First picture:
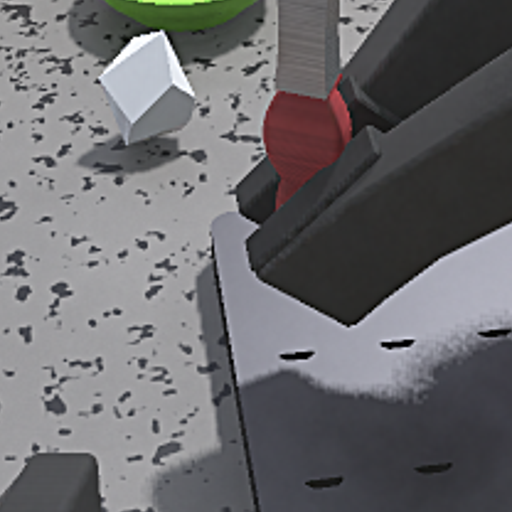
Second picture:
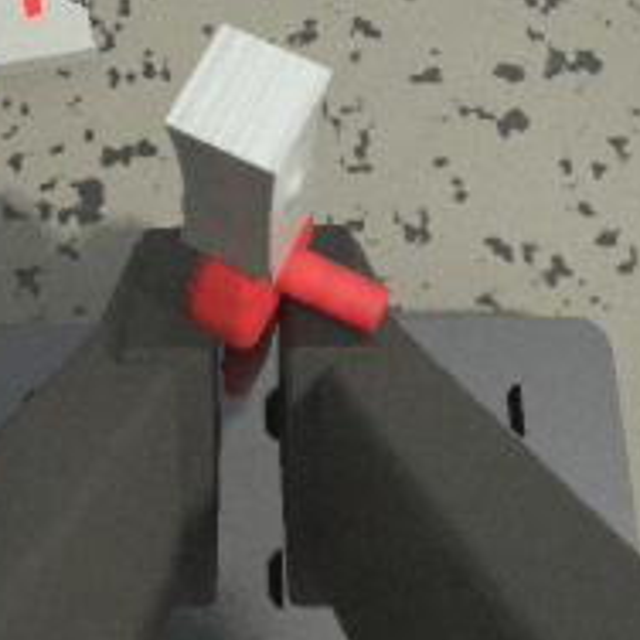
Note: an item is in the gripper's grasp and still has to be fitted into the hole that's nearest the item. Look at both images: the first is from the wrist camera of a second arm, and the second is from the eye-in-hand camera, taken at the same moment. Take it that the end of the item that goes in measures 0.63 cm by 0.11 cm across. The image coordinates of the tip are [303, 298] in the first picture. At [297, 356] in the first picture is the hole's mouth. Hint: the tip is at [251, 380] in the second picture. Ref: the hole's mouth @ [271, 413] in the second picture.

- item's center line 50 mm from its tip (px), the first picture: [308, 78]
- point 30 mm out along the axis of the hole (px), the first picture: [298, 245]
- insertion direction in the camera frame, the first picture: [-0.02, 0.66, 0.75]
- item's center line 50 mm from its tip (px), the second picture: [249, 218]
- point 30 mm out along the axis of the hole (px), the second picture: [274, 346]
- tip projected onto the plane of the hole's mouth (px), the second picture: [251, 418]
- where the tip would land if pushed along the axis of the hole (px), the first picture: [302, 365]
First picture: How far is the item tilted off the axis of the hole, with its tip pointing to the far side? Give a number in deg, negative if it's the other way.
0
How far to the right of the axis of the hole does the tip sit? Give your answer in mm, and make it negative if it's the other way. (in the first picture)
1.1
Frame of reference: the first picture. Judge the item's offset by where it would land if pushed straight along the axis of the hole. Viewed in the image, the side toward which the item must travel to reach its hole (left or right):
Left
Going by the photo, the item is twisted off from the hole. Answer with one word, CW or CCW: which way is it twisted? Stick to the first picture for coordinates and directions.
CW
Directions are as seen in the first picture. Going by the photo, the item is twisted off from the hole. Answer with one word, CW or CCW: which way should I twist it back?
CCW
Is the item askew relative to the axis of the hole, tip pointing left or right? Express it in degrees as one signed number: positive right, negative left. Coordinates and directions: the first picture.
0
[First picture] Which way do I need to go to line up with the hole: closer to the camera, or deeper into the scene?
Deeper into the scene.
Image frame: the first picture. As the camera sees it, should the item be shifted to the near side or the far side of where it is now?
the far side
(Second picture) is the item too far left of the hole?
yes
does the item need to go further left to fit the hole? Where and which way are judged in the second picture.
no
